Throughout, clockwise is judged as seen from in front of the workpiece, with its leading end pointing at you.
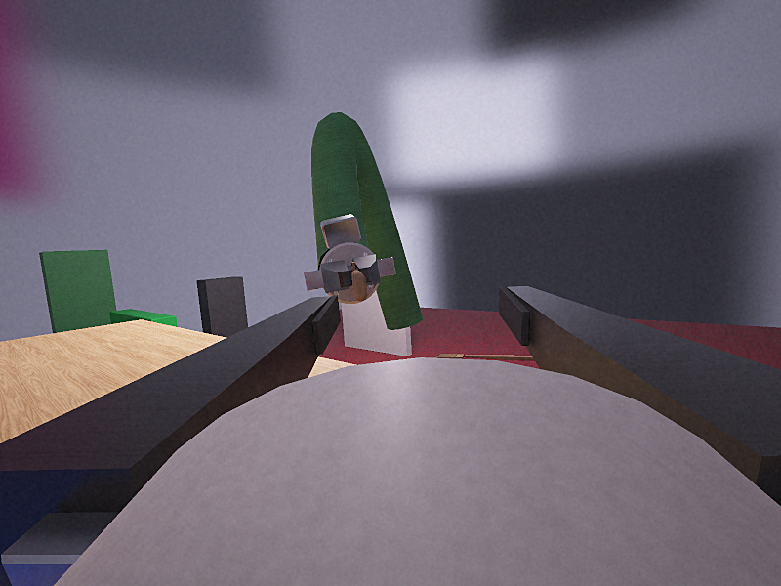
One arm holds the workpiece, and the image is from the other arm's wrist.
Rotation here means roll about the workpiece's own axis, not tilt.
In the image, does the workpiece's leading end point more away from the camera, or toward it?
Toward
